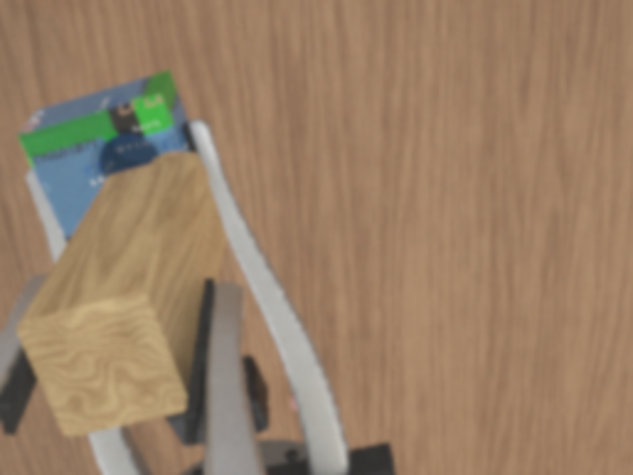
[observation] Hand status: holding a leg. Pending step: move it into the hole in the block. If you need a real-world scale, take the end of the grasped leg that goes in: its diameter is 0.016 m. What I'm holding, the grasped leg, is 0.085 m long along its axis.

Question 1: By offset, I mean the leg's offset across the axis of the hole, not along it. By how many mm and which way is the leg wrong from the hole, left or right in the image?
13.5 mm right

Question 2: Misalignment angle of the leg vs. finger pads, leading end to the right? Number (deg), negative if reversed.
1.3

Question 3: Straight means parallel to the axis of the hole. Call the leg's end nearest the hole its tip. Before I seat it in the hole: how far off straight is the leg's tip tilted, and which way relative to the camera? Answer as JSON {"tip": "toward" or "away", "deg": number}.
{"tip": "away", "deg": 5.2}

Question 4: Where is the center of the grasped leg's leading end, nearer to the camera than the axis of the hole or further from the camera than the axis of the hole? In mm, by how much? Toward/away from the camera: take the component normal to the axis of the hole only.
Nearer, 9.2 mm

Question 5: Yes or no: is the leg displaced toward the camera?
Yes

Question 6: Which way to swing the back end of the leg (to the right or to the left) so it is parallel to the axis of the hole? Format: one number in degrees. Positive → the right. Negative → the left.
3.1

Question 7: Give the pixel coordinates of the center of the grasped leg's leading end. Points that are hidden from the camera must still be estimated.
(178, 179)

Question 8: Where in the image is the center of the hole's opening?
(128, 165)

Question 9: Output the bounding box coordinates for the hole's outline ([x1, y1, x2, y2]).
[97, 136, 159, 192]

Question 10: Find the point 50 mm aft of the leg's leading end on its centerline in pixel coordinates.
(143, 266)

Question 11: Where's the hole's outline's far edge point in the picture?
(120, 191)

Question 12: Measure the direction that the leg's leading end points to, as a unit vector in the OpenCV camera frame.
[0.07, -0.34, 0.94]

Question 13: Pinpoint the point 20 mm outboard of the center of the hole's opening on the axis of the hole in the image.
(115, 197)

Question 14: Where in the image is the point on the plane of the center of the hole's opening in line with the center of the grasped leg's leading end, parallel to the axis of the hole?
(186, 151)
